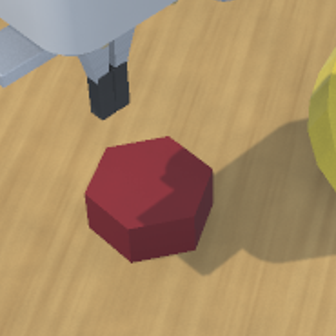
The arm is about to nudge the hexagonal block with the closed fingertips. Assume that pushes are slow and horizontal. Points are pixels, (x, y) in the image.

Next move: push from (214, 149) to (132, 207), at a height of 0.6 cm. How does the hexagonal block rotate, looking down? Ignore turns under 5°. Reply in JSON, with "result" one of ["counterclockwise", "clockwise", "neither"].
{"result": "counterclockwise"}
